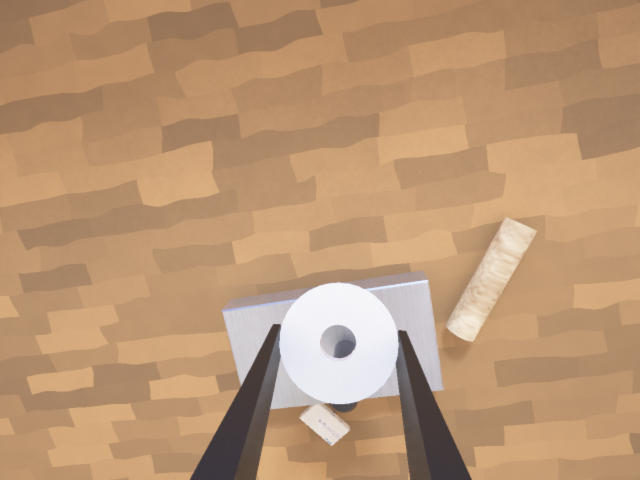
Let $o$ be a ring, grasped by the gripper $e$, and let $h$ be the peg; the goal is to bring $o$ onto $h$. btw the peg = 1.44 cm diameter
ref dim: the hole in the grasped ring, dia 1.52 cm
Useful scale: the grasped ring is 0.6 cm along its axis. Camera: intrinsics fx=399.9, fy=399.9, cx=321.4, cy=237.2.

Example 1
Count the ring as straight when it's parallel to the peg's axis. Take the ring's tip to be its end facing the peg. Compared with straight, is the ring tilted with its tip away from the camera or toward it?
It's tilted with its tip away from the camera.
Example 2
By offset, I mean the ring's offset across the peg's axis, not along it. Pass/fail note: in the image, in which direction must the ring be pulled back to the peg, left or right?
Right
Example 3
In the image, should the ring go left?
No
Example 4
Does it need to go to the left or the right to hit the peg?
right
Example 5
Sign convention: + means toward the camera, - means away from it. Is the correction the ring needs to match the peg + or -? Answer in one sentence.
The correction is -.
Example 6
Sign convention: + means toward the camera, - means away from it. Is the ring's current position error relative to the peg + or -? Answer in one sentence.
The error is +.
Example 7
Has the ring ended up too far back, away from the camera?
No
